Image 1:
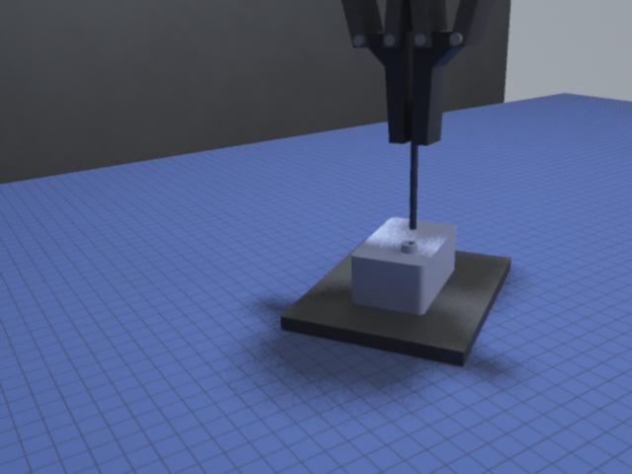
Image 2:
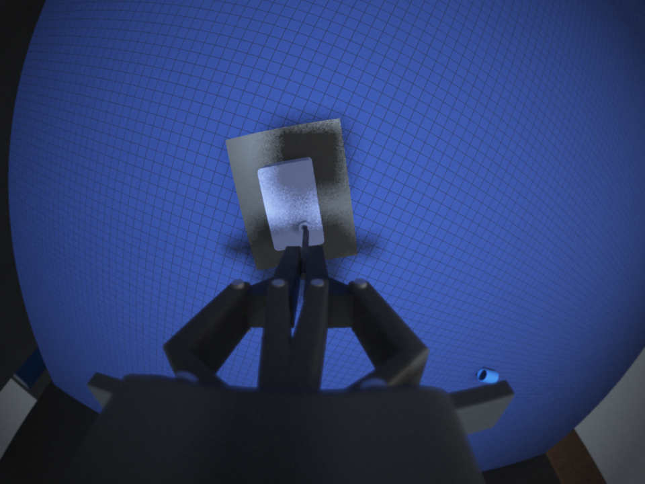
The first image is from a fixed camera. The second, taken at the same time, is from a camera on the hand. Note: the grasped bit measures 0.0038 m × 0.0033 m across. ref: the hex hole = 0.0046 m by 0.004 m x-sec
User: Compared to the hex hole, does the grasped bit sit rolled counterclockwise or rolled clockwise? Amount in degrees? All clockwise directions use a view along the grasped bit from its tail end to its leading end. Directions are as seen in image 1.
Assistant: Can't tell exactly from this view: probably between 33° clockwise and 10° counterclockwise. A closer look or another angle would help.
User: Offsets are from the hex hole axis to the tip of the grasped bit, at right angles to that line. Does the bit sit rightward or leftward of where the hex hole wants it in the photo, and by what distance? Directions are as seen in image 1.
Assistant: Rightward, 1 mm
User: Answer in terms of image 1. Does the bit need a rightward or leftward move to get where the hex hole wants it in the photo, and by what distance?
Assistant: Leftward, 1 mm
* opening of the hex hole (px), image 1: [409, 243]
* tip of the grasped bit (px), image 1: [412, 228]
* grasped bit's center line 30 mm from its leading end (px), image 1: [414, 165]
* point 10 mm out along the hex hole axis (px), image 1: [410, 223]
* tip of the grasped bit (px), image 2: [306, 231]
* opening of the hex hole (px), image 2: [304, 227]
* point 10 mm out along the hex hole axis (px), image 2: [304, 233]
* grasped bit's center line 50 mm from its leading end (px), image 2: [304, 267]
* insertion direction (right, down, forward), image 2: [-0.04, -0.38, 0.92]
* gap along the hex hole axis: 7 mm
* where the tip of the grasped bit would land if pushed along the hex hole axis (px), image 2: [306, 227]
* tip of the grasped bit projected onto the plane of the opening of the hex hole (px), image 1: [412, 243]
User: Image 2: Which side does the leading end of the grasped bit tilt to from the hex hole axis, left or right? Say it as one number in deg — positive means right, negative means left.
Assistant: 0
